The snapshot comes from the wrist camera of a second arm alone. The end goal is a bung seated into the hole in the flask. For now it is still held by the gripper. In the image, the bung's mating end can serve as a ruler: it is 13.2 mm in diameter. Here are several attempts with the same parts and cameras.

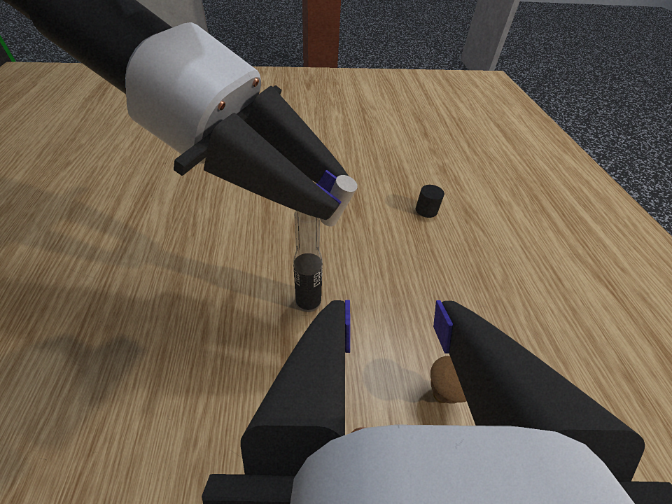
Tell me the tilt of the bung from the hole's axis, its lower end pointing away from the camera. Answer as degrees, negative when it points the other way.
5.6

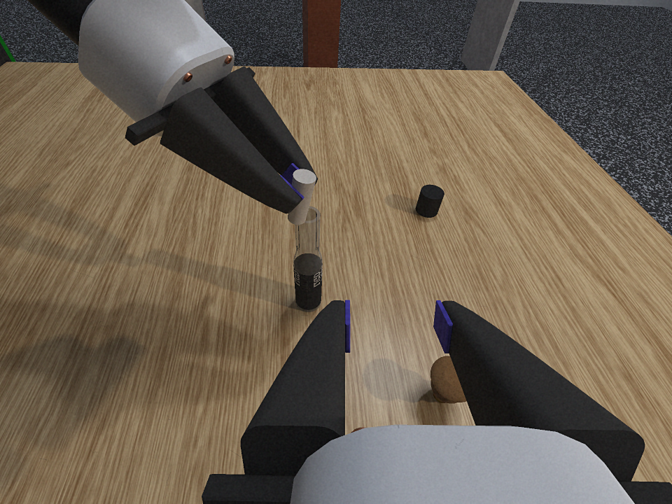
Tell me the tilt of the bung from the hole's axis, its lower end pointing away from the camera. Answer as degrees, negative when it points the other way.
1.0

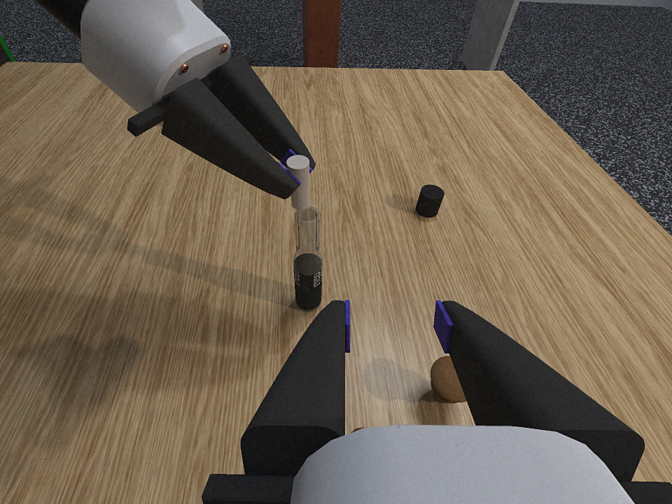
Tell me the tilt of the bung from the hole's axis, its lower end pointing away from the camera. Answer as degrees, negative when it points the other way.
3.0

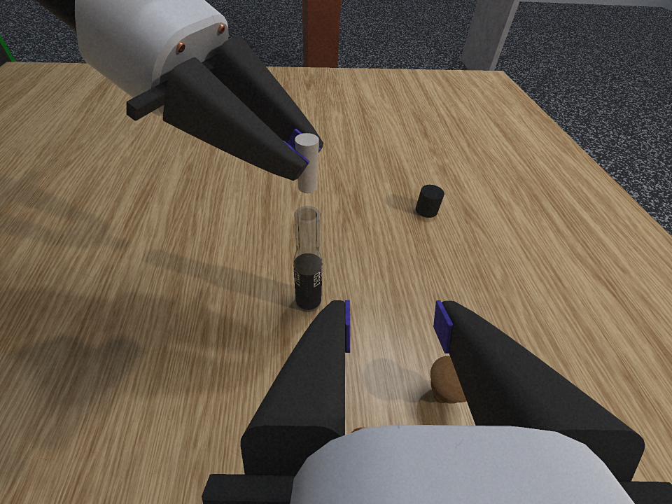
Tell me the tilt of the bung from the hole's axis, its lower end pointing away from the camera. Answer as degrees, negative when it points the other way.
0.0

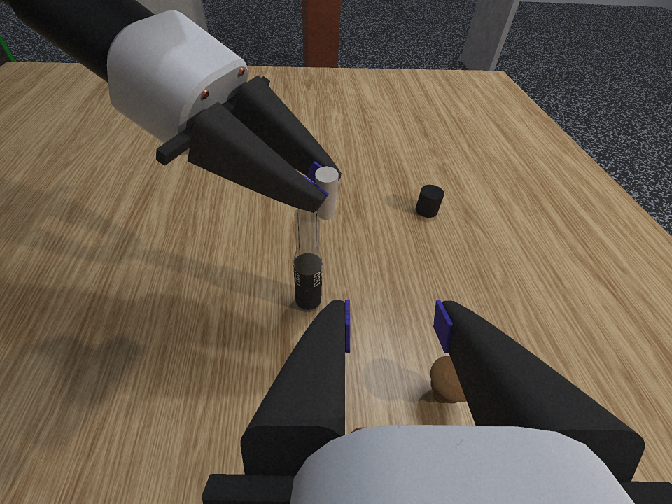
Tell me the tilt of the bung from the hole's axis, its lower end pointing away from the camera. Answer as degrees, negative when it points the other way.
6.9

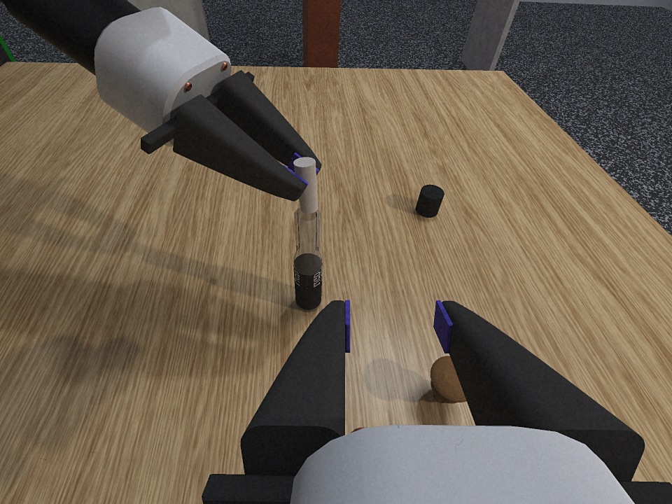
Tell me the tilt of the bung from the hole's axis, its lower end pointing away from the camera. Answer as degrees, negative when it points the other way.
-7.9

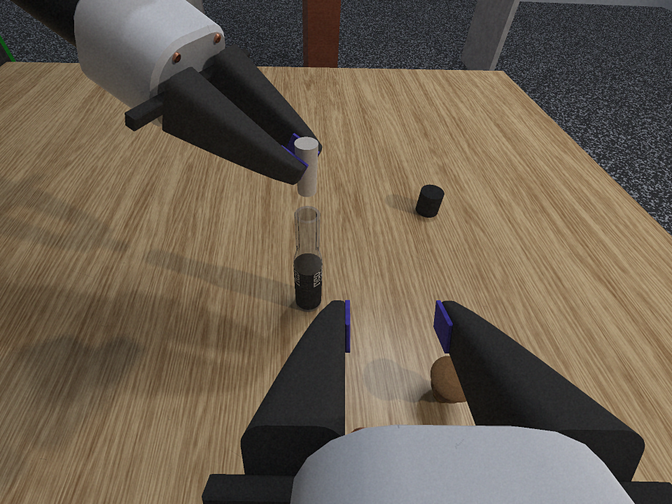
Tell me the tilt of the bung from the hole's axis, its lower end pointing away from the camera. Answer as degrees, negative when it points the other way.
0.0

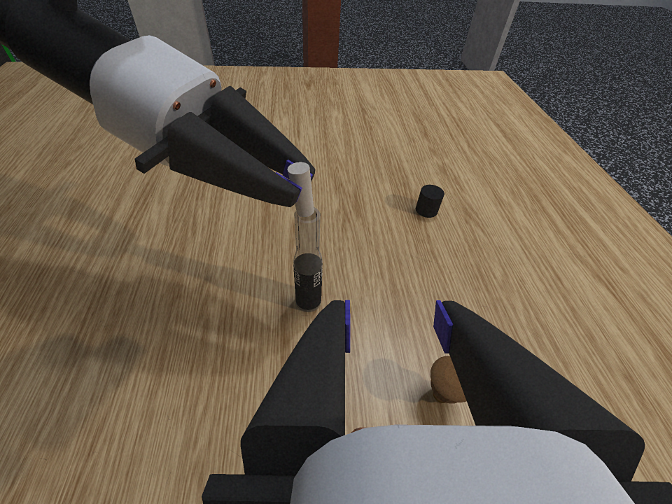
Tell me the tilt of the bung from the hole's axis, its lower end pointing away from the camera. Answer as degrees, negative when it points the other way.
-2.8
